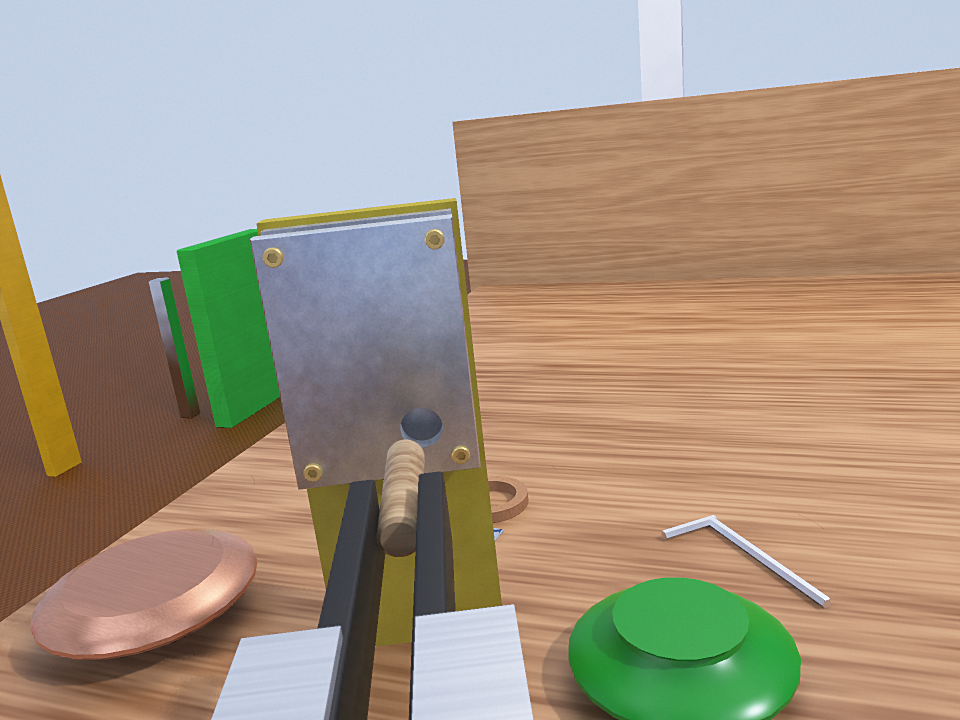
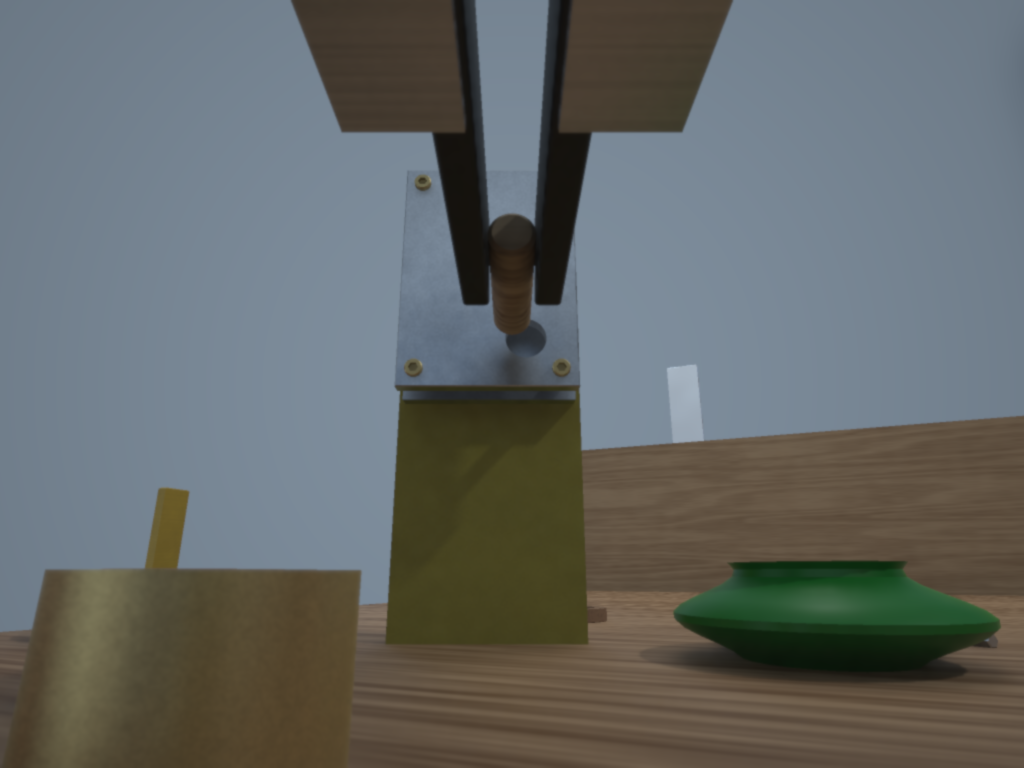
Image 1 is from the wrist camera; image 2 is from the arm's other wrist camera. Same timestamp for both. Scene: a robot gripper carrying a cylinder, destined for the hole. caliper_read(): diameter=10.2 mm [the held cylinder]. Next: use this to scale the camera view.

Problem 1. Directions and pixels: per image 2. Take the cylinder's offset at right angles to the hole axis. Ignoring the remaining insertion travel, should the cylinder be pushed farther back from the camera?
Yes.
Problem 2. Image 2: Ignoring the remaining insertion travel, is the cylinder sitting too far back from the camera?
No.
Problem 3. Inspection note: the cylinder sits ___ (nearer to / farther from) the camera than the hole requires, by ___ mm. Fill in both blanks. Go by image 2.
Nearer to, 1 mm
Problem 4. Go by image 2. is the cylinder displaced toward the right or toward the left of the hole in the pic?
toward the left
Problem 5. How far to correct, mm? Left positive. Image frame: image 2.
-4 mm
